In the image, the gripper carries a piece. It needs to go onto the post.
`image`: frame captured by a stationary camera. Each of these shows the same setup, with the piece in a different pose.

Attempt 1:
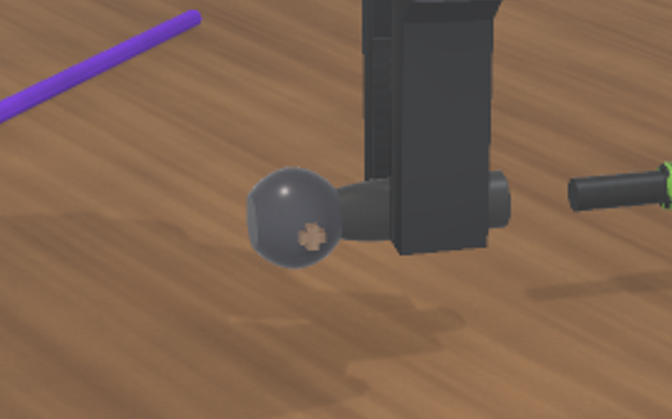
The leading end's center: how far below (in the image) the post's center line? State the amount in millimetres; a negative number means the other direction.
-0.5
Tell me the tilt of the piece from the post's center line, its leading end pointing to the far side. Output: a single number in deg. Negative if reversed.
0.2
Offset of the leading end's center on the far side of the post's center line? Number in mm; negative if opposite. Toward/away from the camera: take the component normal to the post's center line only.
-7.5
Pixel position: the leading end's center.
(502, 198)
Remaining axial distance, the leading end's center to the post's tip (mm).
16.2 mm

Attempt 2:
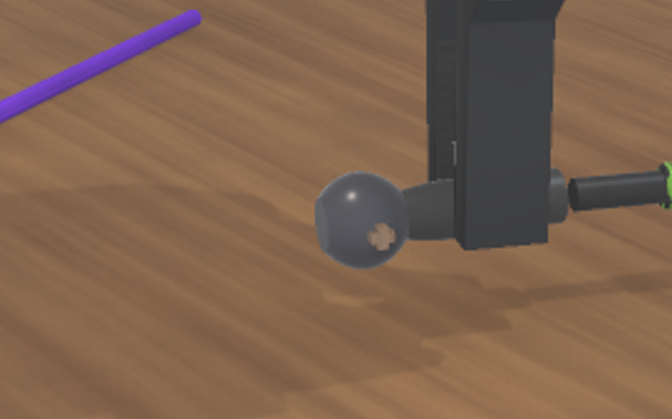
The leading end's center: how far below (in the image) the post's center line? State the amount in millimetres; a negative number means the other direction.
-0.2
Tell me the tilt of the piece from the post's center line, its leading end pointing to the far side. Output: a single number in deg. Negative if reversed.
1.2
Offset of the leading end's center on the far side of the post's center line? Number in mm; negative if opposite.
-0.1
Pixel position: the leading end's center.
(559, 195)
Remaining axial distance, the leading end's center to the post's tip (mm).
2.8 mm

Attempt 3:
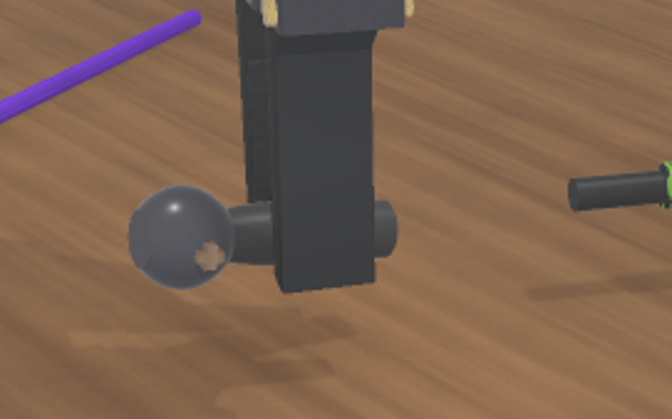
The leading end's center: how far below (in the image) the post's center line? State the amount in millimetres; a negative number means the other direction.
3.0
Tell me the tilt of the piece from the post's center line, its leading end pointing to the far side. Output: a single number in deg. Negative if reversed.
14.3
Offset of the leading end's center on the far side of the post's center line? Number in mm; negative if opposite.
-2.9
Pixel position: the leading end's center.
(384, 228)
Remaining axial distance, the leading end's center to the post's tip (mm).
37.6 mm
